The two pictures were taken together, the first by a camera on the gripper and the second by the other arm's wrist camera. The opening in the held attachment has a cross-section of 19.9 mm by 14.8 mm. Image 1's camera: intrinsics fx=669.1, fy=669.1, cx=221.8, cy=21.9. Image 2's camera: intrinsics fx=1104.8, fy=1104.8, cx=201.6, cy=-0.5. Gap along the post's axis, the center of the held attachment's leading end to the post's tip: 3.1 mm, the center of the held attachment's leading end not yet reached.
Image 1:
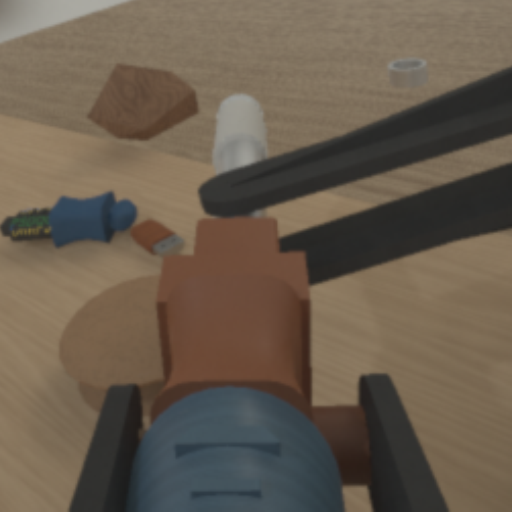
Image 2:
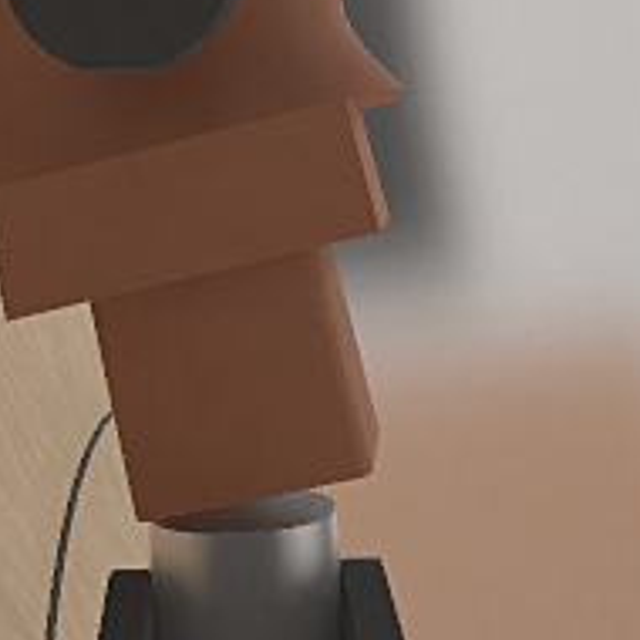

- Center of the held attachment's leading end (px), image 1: [238, 259]
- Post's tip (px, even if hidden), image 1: [241, 263]
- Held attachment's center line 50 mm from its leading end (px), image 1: [236, 461]
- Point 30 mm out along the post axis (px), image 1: [241, 339]
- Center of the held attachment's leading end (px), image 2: [265, 475]
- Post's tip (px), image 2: [241, 509]
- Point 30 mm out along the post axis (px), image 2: [225, 209]
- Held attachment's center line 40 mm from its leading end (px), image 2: [174, 95]
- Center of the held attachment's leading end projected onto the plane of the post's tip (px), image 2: [267, 507]
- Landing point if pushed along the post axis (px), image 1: [239, 253]
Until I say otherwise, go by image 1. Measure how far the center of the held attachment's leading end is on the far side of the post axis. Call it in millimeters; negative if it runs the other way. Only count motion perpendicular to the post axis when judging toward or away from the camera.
-2.5
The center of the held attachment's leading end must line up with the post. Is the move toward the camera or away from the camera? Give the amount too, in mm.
Away, 2.5 mm
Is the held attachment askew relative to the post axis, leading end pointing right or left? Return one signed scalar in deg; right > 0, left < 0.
0.2
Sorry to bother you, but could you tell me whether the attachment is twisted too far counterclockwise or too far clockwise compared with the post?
Clockwise
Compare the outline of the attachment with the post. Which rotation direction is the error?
Clockwise
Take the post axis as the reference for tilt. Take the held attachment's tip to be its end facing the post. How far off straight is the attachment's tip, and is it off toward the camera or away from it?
10.9°, toward the camera
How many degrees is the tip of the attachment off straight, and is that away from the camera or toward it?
10.9°, toward the camera
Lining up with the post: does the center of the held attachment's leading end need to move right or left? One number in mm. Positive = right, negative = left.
0.7
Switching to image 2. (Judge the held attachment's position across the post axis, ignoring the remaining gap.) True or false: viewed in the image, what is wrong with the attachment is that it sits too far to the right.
True
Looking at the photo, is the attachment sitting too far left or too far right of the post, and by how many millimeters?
Too far right, 2.6 mm
